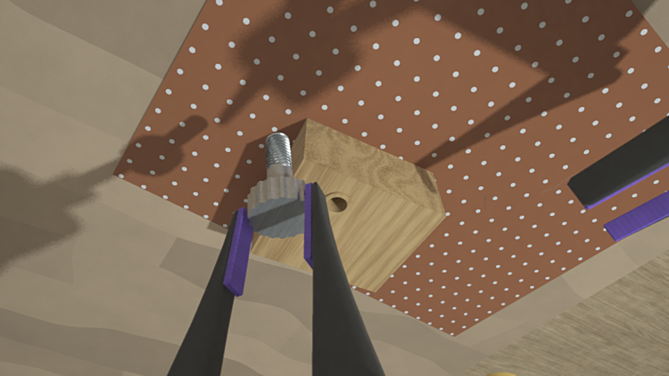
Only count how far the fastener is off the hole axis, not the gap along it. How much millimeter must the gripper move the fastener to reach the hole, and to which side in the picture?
28.6 mm to the right

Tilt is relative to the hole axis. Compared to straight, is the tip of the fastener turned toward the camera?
Yes

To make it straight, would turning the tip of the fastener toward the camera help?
No

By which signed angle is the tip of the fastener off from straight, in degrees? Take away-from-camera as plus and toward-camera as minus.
-9°

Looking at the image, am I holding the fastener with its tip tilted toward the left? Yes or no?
Yes

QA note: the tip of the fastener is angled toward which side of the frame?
Left

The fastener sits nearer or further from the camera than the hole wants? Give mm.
Nearer, 45.6 mm.

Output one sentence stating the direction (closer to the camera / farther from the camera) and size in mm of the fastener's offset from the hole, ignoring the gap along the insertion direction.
The fastener is 45.6 mm closer to the camera.

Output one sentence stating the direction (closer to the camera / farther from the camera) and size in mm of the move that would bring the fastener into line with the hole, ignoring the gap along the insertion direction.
Move it 45.6 mm farther from the camera.
